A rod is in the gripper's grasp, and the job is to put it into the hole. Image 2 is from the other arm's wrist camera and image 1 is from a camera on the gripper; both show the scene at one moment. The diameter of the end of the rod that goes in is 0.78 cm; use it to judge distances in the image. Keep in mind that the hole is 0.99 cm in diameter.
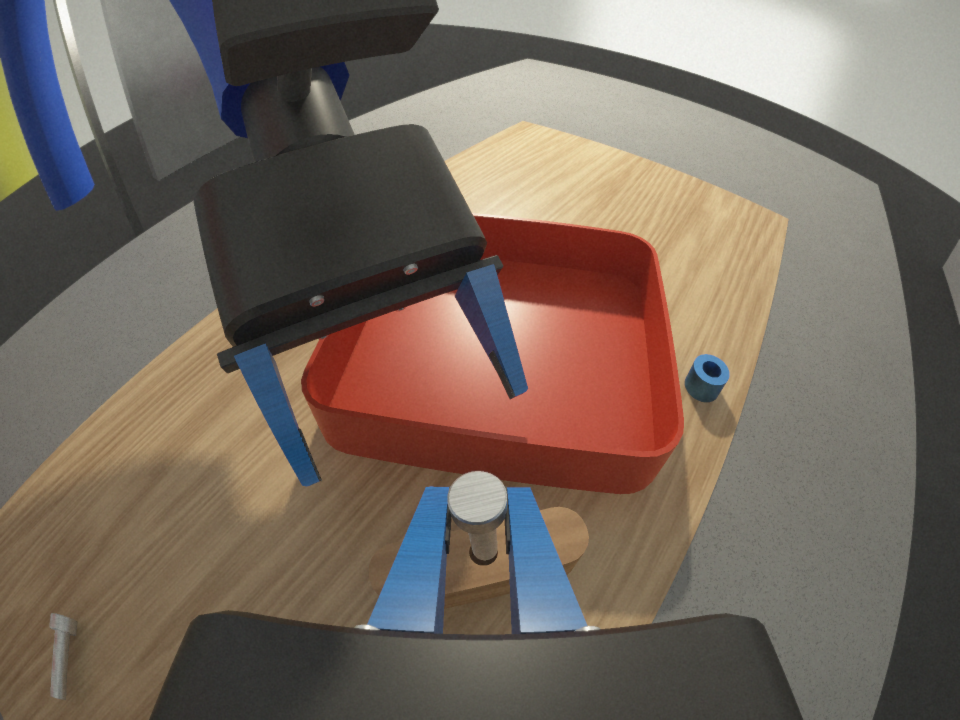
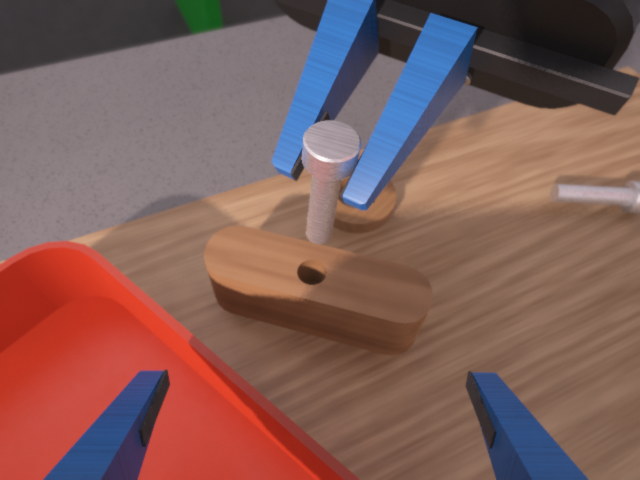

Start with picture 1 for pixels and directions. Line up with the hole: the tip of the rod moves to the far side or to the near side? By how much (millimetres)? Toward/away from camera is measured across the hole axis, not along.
Far side, 3.9 mm
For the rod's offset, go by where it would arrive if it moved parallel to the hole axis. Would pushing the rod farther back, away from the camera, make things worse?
No
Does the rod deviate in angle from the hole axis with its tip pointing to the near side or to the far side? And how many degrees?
0°
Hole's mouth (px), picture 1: [483, 552]
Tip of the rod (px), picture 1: [485, 548]
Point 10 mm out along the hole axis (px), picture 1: [484, 543]
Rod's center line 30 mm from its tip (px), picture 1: [479, 512]
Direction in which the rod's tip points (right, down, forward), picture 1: [0.06, 0.65, 0.75]
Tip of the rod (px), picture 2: [318, 233]
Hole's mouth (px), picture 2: [311, 272]
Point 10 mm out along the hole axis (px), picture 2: [312, 255]
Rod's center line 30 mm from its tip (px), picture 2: [328, 167]
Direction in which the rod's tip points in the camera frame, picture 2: [-0.08, 0.55, 0.83]
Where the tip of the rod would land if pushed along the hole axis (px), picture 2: [317, 263]
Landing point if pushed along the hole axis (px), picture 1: [484, 563]
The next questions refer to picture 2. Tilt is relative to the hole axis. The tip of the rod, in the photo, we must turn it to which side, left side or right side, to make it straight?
right
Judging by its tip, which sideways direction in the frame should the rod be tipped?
Right
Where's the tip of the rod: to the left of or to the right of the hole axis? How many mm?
Right, 1.7 mm
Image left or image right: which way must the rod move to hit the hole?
Image left
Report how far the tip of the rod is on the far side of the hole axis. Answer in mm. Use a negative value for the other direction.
3.5
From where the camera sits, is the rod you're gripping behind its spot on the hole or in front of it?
Behind
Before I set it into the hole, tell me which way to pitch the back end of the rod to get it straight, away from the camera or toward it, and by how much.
Away from the camera by 2°
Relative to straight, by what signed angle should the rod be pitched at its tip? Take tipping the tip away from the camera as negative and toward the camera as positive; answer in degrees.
+2°
